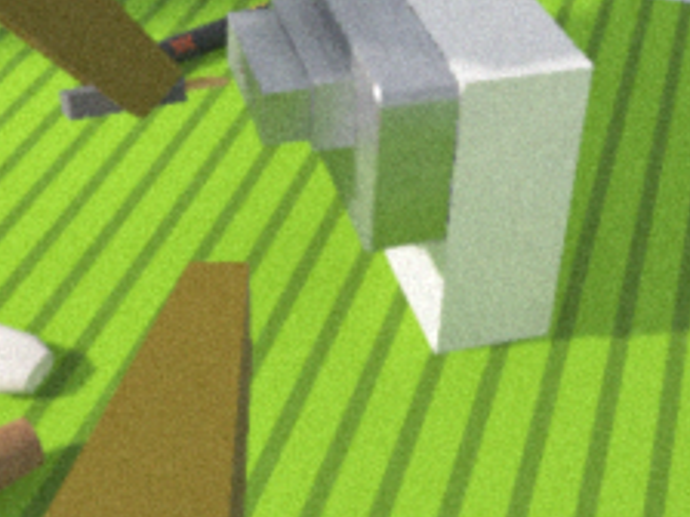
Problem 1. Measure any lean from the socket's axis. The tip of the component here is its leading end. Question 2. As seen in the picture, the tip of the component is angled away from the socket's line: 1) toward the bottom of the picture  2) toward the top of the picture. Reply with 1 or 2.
2
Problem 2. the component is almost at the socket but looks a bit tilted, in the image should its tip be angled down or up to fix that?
its tip should be angled down.
